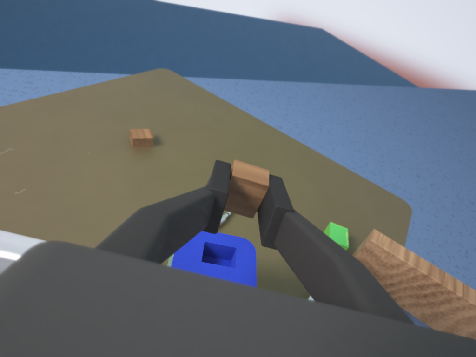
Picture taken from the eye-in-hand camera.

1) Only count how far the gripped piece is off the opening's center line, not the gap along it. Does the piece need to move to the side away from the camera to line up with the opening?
No
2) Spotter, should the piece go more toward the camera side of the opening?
Yes
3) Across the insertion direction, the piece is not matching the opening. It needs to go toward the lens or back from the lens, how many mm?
Toward the lens, 3.4 mm.
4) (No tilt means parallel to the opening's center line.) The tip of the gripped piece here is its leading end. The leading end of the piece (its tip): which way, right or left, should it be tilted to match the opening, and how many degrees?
Right, 2°
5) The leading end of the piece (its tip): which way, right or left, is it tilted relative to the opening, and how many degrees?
Left, 2°
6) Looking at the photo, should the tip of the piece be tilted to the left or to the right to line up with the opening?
To the right.
